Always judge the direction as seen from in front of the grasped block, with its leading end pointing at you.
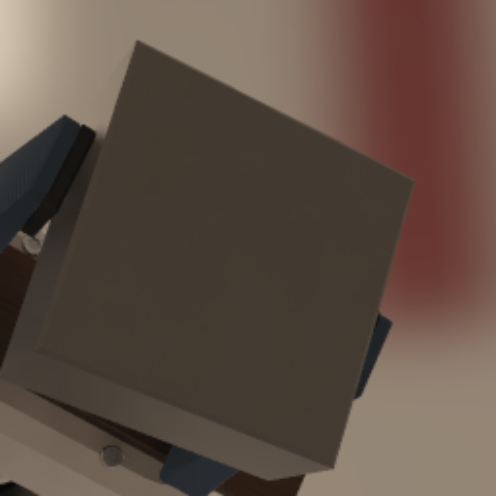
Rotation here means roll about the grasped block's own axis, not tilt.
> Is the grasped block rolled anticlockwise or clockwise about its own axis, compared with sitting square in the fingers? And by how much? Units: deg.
7.7 degrees anticlockwise
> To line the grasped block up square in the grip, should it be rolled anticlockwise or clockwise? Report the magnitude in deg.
7.7 degrees clockwise
